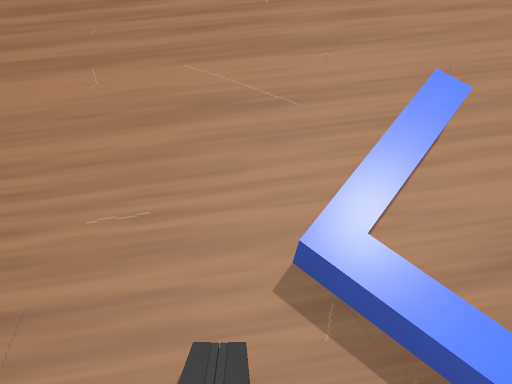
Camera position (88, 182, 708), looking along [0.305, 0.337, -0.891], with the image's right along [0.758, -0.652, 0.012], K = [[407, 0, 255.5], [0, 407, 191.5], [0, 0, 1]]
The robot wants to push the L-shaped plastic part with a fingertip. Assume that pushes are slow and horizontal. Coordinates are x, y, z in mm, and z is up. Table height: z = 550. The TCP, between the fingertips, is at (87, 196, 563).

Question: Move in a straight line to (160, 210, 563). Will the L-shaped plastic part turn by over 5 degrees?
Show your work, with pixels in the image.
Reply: The push goes from (219, 368) to (343, 207).
In the image, it goes mostly up.
The center of mass is at (396, 220).
The push's line passes left of the center of mass.
Pushing up, left of the center of mass, turns it clockwise.
Answer: Yes
